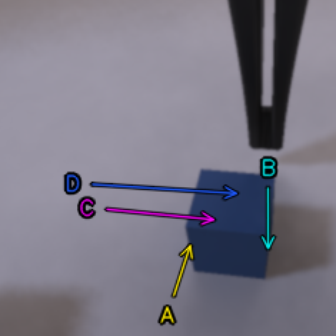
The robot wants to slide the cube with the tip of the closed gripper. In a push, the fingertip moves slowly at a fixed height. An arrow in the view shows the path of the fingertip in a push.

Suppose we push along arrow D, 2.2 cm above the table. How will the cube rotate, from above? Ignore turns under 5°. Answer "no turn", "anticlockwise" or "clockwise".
clockwise

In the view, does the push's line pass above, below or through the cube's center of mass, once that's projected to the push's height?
Above it

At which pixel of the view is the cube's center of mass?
(233, 224)

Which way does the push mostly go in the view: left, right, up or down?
right

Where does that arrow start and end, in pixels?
From (92, 184) to (236, 193)
